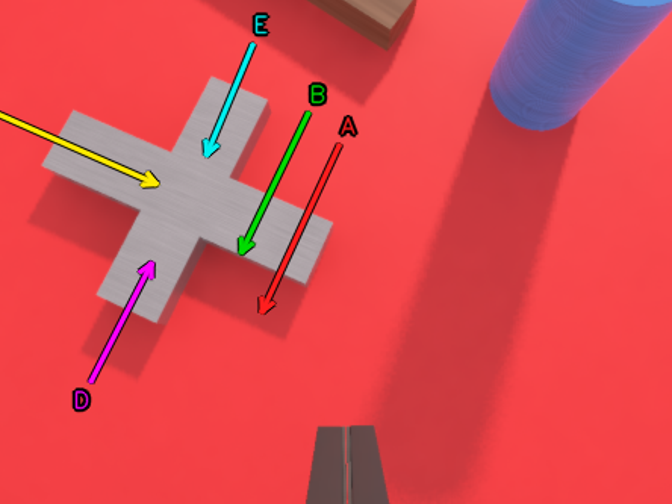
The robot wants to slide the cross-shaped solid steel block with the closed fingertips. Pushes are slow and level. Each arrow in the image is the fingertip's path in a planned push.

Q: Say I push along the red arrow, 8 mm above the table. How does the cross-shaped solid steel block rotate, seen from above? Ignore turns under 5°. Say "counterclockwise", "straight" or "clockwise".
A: clockwise
